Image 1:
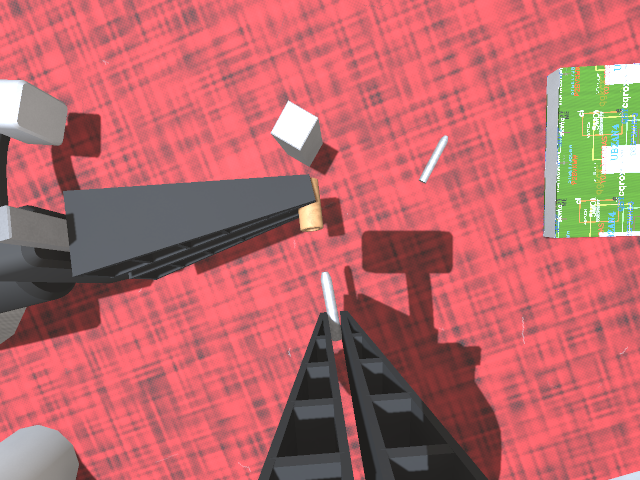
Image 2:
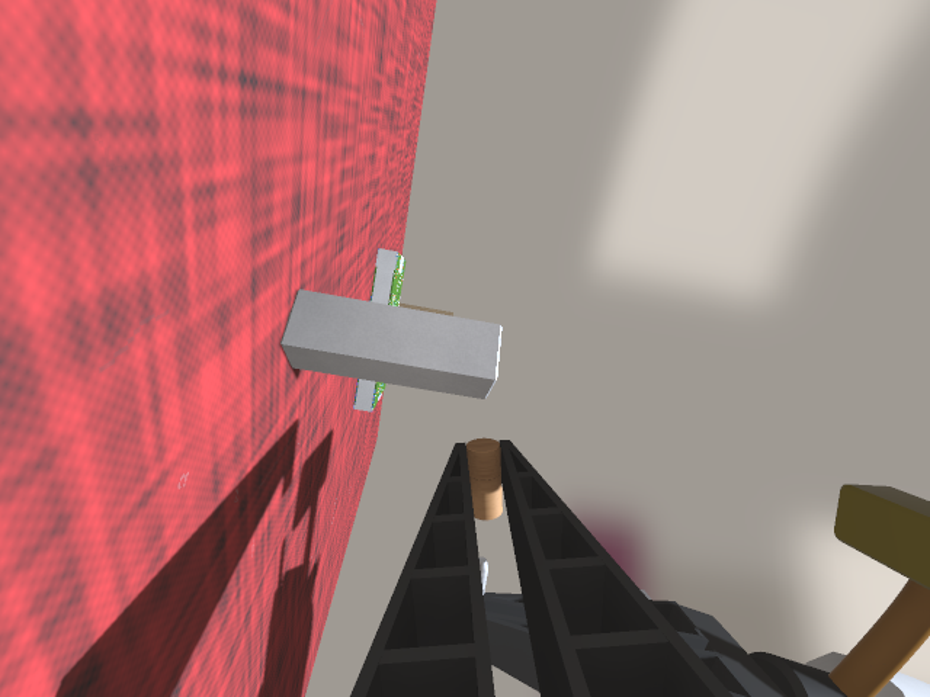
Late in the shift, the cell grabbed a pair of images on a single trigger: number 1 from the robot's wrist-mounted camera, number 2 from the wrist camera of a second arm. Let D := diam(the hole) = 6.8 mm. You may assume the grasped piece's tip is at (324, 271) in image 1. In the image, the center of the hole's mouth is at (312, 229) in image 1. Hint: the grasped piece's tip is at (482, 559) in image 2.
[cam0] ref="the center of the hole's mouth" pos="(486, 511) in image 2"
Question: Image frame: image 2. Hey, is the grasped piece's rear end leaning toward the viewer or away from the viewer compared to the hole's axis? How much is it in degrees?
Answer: Away, 3.0 deg

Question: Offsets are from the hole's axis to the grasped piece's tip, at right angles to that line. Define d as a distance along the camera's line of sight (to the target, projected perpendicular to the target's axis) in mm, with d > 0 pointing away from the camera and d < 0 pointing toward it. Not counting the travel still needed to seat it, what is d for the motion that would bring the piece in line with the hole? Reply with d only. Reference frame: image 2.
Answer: -3

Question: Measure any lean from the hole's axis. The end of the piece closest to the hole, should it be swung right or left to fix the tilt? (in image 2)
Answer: It should be swung left.

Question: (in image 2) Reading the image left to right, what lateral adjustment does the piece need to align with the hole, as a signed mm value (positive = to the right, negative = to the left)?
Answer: +2 mm

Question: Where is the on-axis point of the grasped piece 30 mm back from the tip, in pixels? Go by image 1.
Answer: (336, 334)

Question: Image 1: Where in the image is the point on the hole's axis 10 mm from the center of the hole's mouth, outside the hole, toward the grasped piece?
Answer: (314, 250)

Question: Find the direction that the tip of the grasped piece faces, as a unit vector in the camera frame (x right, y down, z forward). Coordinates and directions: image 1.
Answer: [-0.18, -0.98, -0.02]

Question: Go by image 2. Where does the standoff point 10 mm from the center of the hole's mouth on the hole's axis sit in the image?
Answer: (487, 538)

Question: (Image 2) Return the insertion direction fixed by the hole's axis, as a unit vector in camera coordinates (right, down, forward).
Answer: [-0.05, -0.98, -0.20]

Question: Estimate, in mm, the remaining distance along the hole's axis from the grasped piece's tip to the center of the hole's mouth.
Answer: 21 mm

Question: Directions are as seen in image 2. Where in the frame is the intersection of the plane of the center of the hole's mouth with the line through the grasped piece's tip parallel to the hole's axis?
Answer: (480, 506)

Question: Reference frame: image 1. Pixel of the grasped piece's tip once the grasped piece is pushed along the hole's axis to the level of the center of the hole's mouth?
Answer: (319, 229)
